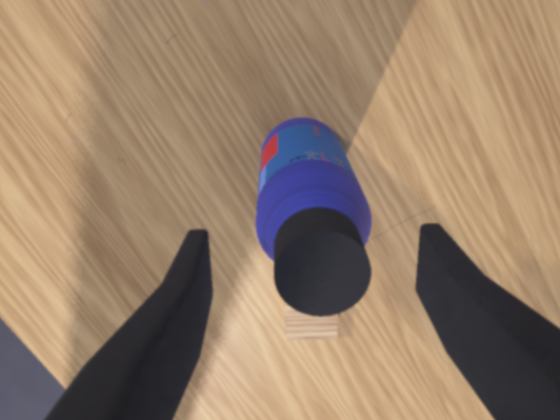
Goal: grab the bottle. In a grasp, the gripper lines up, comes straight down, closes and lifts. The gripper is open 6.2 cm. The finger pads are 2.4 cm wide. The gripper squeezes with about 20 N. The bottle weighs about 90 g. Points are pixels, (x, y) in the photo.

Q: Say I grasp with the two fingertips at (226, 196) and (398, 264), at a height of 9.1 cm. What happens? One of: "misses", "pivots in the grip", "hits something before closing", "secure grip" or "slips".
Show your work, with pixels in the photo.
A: Way in: clear.
The fingers overlap it by 2.3 cm from their tips.
Width at the pads: 3.0 cm
Once gripped, the pads press on it about 25° from head-on.
Weight: about 90 g
Center of mass: (308, 194), 0.3 cm horizontally from the middle of where it's gripped
The pads can hold that.
Answer: secure grip
